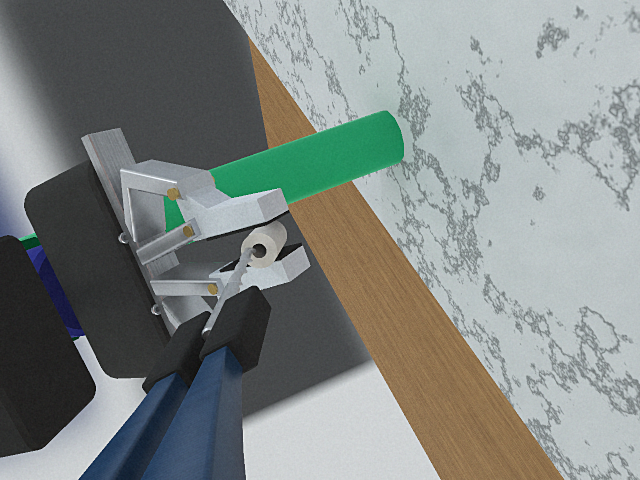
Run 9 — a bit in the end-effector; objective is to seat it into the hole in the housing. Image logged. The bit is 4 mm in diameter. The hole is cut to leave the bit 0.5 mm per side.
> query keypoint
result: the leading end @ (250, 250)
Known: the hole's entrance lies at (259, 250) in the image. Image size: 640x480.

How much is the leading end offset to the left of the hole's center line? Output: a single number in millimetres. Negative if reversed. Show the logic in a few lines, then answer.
Leading end at (250, 250), hole at (259, 250)
Gap along the axis ≈ 0.2 mm
Pushed straight in, it lands at (250, 249)
Its miss has a component of 8.3 px left
Scale that way ≈ 2.98 px/mm
Offset = 8.3 / 2.98 = 2.8 mm
Answer: 2.8

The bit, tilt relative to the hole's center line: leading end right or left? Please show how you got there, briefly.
Leading end at (250, 250)
30 mm back along its center line: (235, 283)
If it were straight, that would be at (228, 276)
The difference has a component of 6.4 px right
At about 3.6 px/mm, that's 6.4 / 3.6 = 1.8 mm
Its tail end leans asin(1.8 / 30) = 3° that way, so its leading end points left
Answer: Left

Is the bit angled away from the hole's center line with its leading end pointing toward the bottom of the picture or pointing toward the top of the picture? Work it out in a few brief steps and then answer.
Leading end at (250, 250)
30 mm back along its center line: (235, 283)
If it were straight, that would be at (228, 276)
The difference has a component of 6.7 px toward the bottom of the picture
At about 3.5 px/mm, that's 6.7 / 3.5 = 1.9 mm
Its tail end leans asin(1.9 / 30) = 4° that way, so its leading end points toward the top of the picture
Answer: Up

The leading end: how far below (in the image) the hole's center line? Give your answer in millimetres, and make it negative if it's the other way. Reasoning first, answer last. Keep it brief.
Leading end at (250, 250), hole at (259, 250)
Gap along the axis ≈ 0.2 mm
Pushed straight in, it lands at (250, 249)
Its miss has a component of 0.9 px toward the top of the picture
Scale that way ≈ 2.93 px/mm
Offset = 0.9 / 2.93 = 0.3 mm
Answer: -0.3
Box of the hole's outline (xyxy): [251, 243, 266, 258]
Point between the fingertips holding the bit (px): (224, 317)
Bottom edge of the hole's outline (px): (259, 258)
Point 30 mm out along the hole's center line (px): (238, 277)
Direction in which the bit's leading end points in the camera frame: [0.01, -0.28, 0.96]
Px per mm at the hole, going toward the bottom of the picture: 2.9
